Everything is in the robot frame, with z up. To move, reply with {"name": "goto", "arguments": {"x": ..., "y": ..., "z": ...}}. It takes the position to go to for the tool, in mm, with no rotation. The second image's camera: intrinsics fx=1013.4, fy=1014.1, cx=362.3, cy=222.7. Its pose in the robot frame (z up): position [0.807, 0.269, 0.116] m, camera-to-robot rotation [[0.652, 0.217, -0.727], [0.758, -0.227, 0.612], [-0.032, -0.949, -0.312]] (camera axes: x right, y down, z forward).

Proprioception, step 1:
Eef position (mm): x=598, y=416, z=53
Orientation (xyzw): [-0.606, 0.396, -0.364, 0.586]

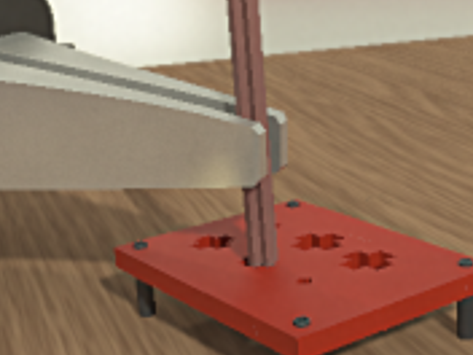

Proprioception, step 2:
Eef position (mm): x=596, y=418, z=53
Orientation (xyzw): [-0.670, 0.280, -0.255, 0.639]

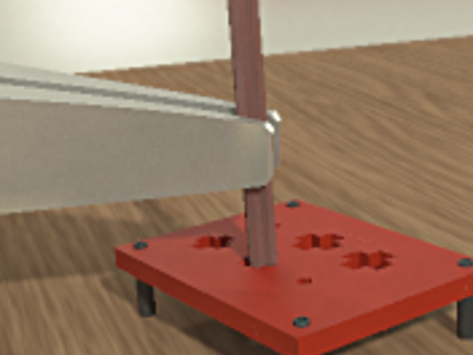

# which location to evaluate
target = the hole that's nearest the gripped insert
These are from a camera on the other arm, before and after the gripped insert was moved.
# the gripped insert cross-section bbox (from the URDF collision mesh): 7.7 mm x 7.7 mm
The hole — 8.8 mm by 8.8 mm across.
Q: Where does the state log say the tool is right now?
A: x=596, y=418, z=53
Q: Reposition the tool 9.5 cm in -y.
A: {"name": "goto", "arguments": {"x": 596, "y": 323, "z": 53}}
